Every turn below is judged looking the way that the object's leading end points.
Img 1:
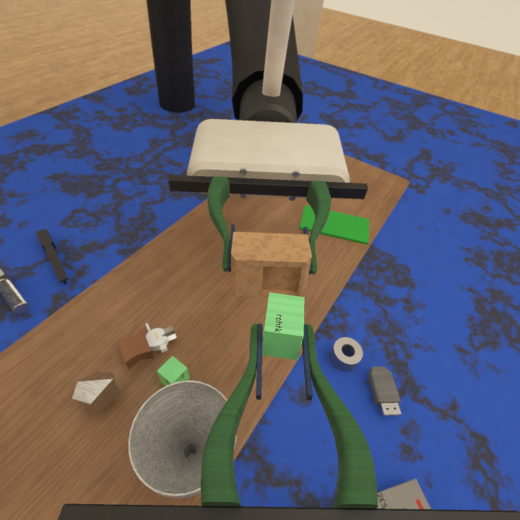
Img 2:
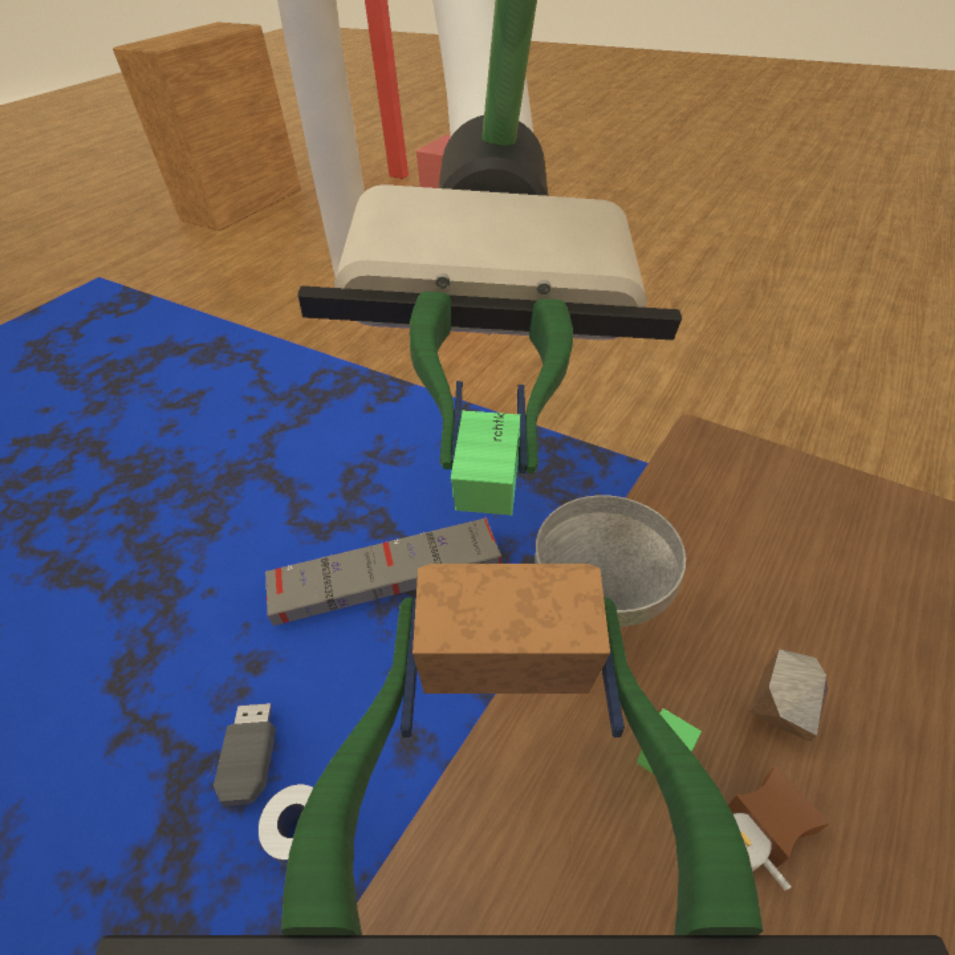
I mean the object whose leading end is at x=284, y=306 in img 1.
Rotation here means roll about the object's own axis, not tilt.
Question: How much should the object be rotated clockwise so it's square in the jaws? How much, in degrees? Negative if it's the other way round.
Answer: -5
